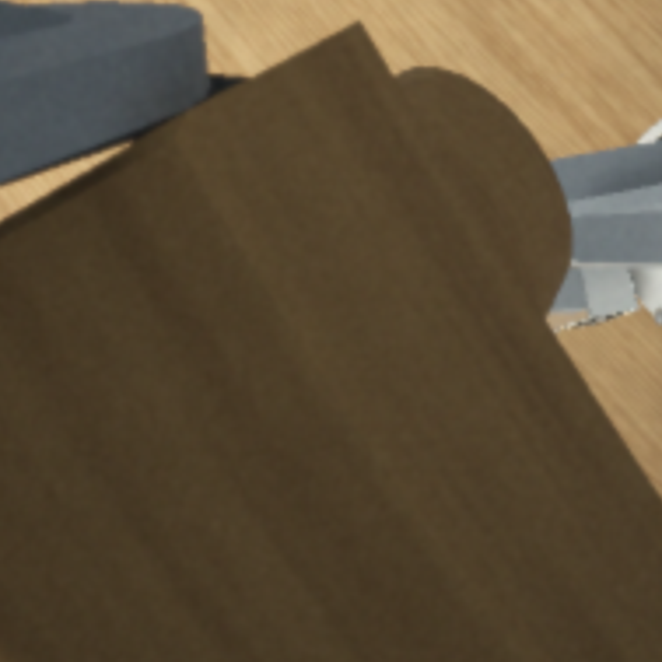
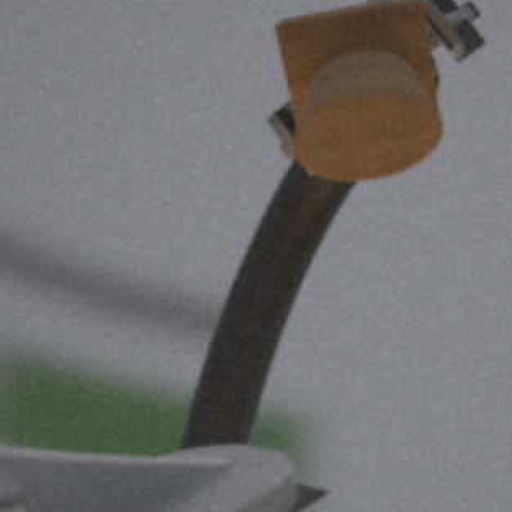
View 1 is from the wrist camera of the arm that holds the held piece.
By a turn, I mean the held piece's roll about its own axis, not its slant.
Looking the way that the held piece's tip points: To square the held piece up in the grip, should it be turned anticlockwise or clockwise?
Clockwise
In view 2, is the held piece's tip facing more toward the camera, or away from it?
Toward
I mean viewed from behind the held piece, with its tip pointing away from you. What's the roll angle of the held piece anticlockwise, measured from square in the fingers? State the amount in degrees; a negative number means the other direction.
28
